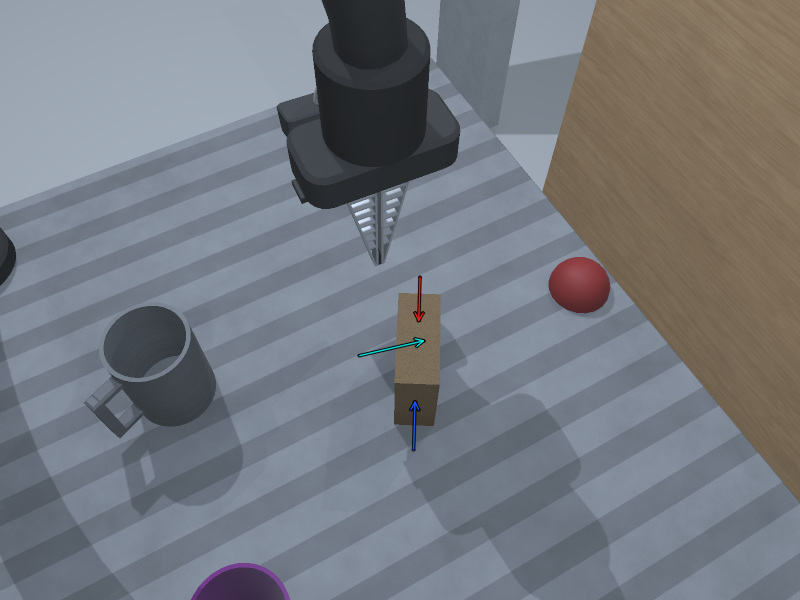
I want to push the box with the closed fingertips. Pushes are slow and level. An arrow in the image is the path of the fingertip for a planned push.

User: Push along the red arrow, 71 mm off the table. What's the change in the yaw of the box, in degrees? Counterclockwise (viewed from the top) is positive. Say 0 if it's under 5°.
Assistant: 0
